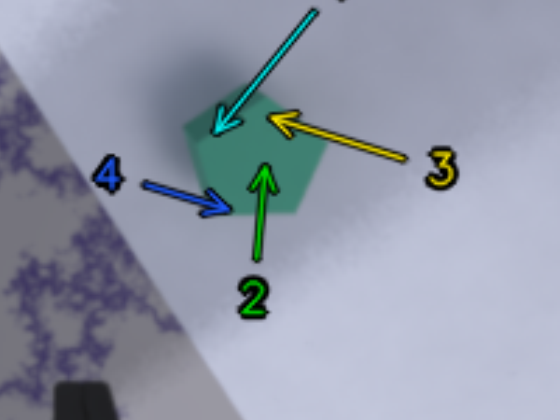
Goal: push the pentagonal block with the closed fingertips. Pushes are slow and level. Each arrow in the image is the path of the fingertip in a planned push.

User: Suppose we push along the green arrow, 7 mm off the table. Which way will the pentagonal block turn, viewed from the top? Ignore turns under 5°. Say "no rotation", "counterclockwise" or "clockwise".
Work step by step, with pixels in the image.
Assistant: The push goes from [256, 259] to [265, 167].
In the image, it goes mostly up.
The center of mass is at [250, 153]. Projected to the push's height, it's at [246, 149].
The push's line passes right of the center of mass.
Pushing up, right of the center of mass, turns it counterclockwise.
Answer: counterclockwise
